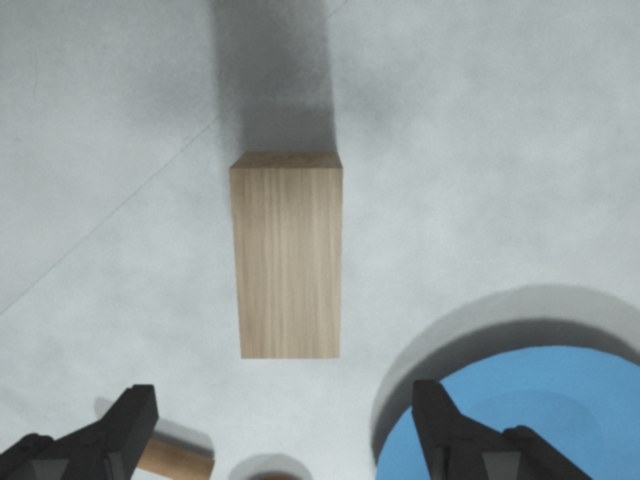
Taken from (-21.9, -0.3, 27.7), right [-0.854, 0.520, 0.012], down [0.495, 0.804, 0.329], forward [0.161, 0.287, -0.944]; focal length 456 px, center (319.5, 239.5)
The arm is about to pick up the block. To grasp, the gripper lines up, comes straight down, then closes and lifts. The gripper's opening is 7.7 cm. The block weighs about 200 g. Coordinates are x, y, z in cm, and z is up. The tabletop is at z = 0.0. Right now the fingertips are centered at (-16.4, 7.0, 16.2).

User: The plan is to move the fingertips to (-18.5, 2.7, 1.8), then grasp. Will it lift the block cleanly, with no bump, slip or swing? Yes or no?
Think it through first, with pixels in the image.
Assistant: Open fingertips: (222, 163) and (358, 162)
Their height above the table: 1.8 cm
Way in: clear.
The fingers overlap it by 4.0 cm from their tips.
Width at the pads: 5.5 cm
Once gripped, the pads press on it head-on.
Weight: about 200 g
Center of mass: (291, 251), 5.2 cm horizontally from the middle of where it's gripped
The pads can hold that.
Answer: Yes

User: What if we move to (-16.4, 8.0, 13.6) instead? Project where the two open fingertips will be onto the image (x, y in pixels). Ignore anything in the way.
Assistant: (198, 372) and (409, 369)

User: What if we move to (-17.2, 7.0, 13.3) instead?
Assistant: (199, 338) and (413, 335)
